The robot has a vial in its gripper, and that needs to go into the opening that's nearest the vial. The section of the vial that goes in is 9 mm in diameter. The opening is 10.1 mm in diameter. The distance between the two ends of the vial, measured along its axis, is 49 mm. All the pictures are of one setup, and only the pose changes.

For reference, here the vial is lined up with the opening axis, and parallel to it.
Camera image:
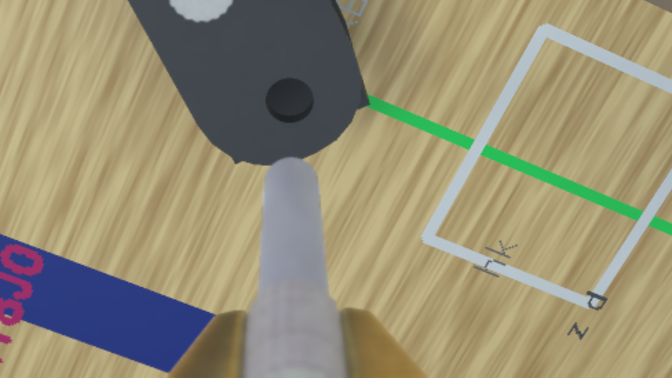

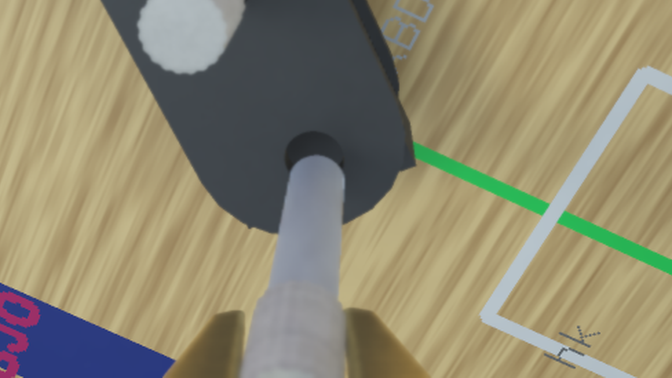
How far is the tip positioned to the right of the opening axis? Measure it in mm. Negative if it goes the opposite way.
1
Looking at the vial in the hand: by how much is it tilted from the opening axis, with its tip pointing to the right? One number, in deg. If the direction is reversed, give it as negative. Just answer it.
0
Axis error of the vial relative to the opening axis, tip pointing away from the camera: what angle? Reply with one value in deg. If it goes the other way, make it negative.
0
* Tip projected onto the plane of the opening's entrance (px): [318, 167]

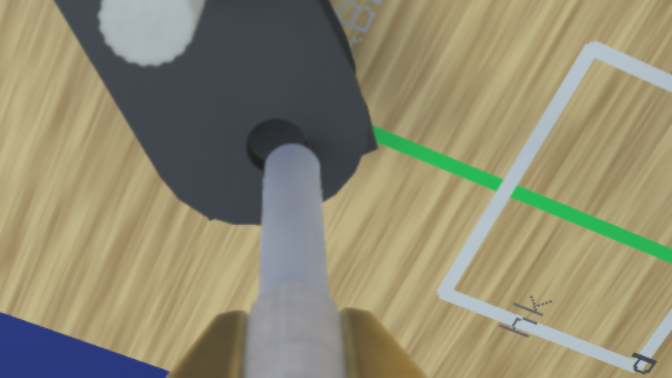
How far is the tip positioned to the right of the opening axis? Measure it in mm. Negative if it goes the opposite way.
3
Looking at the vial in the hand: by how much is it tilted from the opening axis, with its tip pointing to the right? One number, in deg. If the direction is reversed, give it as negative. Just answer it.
0
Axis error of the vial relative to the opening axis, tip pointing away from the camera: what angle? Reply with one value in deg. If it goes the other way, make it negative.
-2
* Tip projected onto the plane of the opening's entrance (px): [291, 159]

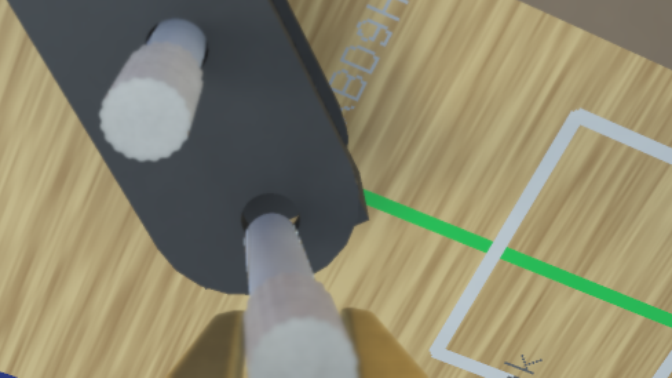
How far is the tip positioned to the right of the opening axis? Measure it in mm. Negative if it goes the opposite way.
0
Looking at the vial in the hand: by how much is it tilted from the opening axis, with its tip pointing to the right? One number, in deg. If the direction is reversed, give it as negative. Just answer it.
-4
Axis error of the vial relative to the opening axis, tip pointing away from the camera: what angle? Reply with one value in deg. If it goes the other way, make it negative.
18
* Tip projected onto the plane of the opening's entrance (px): [271, 227]

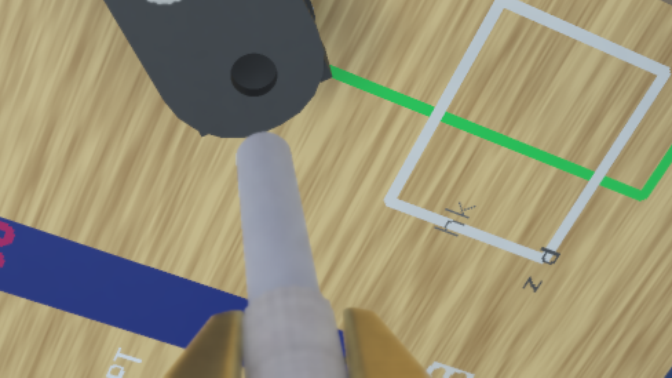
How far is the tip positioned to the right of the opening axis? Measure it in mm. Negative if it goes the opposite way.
1
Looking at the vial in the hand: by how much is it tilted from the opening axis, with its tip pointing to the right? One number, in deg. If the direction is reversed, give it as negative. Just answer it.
-4
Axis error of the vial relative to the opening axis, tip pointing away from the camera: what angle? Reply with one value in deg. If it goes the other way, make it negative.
-5
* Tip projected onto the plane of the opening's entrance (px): [260, 60]

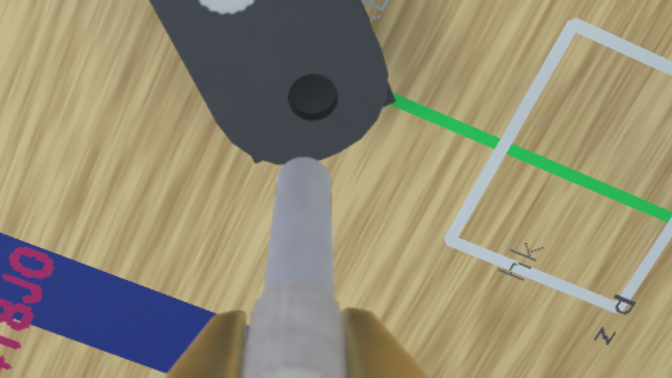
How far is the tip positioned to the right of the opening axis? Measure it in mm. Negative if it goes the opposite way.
-3
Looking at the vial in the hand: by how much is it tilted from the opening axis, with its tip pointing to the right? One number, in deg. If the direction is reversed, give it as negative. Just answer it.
3
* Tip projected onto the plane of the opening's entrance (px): [300, 110]

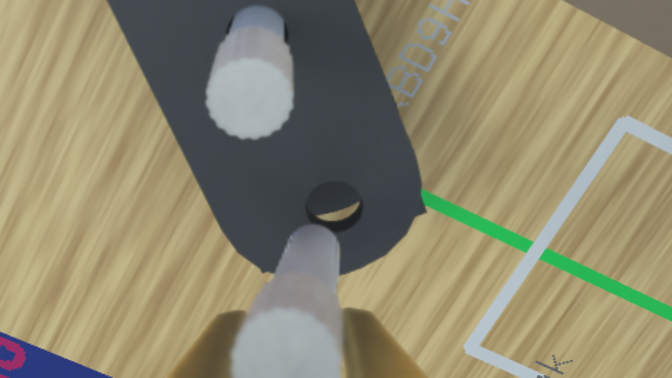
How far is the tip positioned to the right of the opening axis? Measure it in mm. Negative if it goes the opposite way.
-4
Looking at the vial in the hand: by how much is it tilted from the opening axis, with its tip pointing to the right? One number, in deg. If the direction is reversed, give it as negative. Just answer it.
4
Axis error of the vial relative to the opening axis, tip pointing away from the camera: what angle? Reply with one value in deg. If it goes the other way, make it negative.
21
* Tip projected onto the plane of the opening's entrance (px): [311, 226]

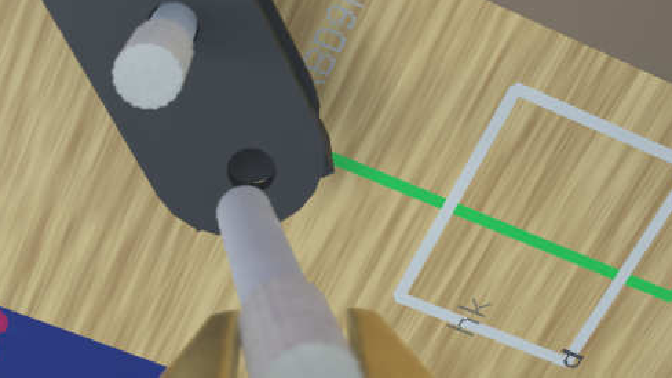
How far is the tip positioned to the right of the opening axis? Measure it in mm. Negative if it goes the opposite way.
-1
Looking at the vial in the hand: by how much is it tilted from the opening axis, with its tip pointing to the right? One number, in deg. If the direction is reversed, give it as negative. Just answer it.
-10
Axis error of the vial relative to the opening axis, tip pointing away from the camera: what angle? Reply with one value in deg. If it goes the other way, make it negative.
9
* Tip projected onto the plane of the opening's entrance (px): [250, 136]
